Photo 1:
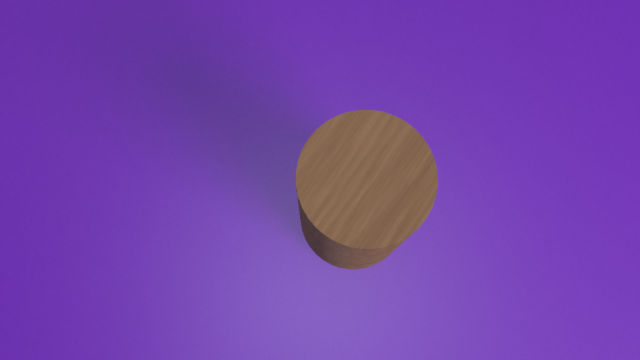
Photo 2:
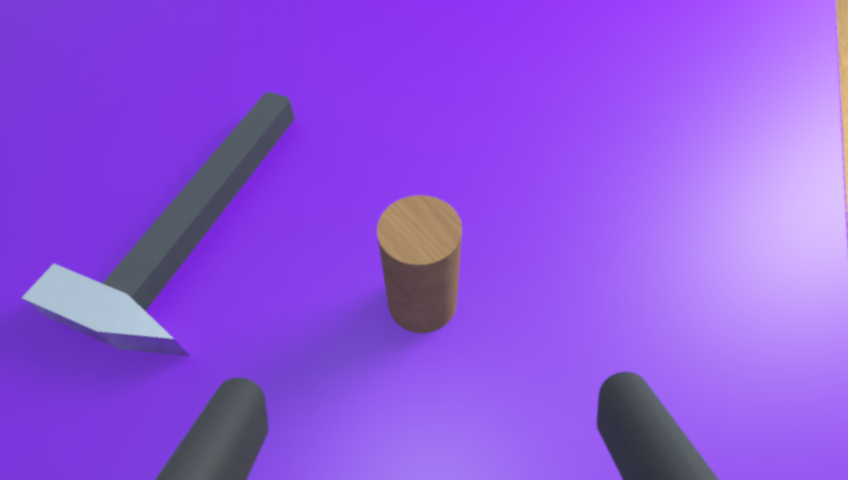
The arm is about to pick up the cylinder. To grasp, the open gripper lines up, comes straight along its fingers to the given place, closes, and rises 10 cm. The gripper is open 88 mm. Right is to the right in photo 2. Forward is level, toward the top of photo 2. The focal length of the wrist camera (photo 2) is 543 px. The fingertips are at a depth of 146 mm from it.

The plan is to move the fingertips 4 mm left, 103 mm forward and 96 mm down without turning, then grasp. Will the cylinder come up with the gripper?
Yes
